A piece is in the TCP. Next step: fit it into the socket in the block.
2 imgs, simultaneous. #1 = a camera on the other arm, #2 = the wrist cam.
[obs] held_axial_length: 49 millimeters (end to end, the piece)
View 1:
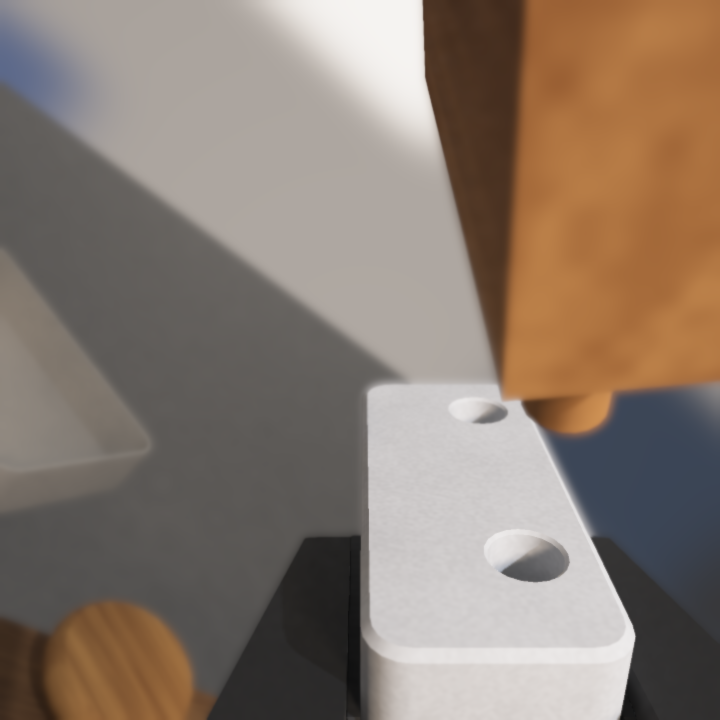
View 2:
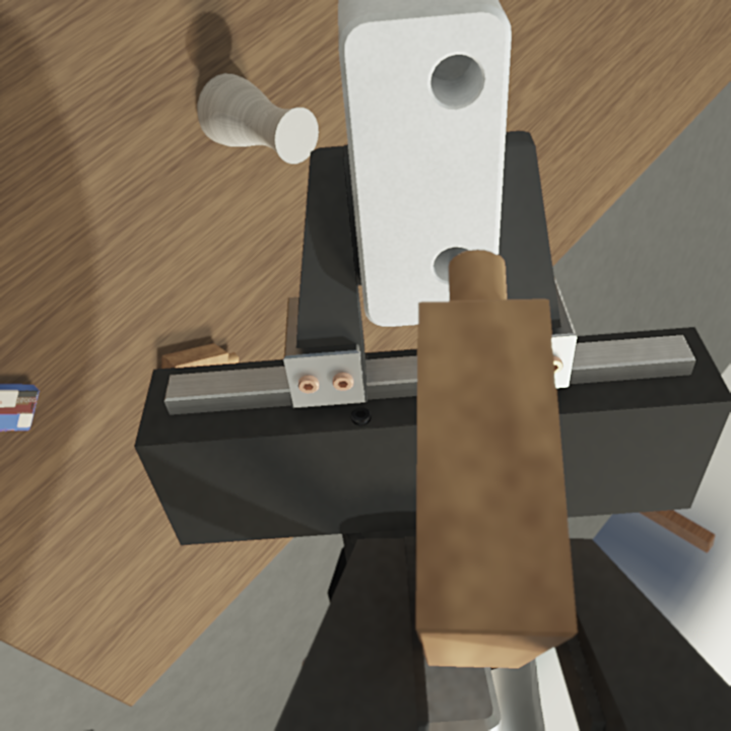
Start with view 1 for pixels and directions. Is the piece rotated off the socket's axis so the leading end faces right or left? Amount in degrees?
1° right
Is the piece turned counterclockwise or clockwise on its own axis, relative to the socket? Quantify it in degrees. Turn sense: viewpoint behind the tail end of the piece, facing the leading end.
1° counterclockwise
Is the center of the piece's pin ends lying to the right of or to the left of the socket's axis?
Right
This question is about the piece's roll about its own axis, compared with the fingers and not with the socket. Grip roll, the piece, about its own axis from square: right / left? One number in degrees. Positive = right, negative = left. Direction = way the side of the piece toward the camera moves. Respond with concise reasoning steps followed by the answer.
Across its leading end, its midline runs from [489, 285] to [557, 279]
Square in the fingers, that would run from [489, 283] to [558, 280]
So it's rolled about 4° right
So: 4
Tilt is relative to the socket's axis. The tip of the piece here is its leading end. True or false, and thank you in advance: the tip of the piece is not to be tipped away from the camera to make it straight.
True
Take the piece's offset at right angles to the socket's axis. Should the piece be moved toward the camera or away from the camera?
away from the camera
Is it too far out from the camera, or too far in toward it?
Too far in toward the camera, 9.2 mm.
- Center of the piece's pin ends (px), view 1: [523, 282]
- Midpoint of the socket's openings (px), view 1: [498, 469]
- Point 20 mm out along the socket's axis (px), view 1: [509, 330]
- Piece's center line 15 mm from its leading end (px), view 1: [533, 153]
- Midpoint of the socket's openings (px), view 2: [455, 182]
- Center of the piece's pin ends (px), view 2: [471, 326]
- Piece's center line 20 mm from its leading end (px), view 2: [475, 445]
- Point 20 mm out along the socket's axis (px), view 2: [470, 245]
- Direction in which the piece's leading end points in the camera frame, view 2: [0.03, -0.91, 0.42]
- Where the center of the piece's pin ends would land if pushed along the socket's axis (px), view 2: [449, 227]
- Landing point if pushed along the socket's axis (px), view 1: [503, 508]
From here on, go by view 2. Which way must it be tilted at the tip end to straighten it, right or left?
left
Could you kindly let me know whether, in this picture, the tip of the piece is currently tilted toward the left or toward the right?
The tip is tilted toward the right.
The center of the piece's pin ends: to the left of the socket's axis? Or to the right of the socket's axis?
Left
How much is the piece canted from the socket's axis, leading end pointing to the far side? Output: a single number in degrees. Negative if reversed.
-20
